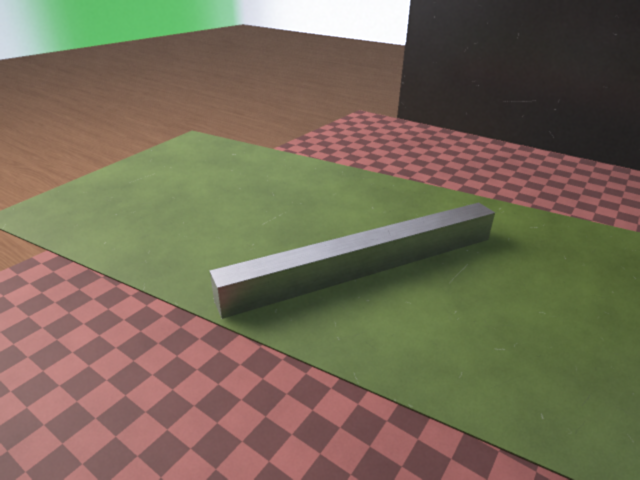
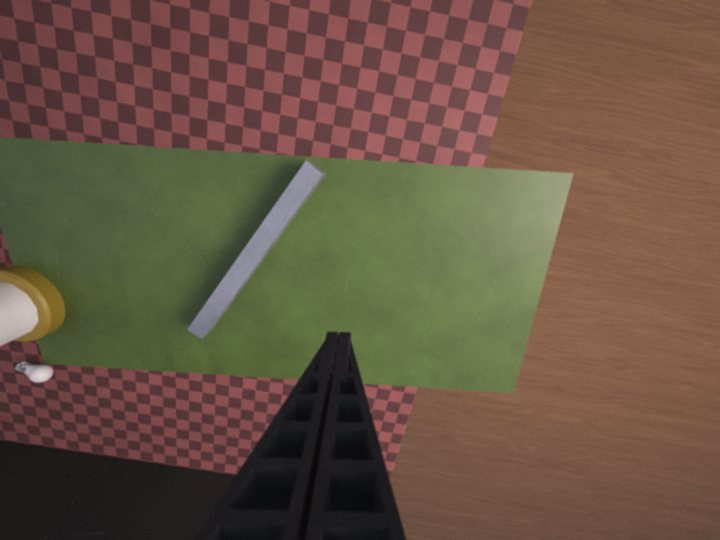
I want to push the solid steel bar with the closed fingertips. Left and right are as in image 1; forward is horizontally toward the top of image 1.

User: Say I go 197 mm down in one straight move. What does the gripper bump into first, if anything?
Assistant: Nothing
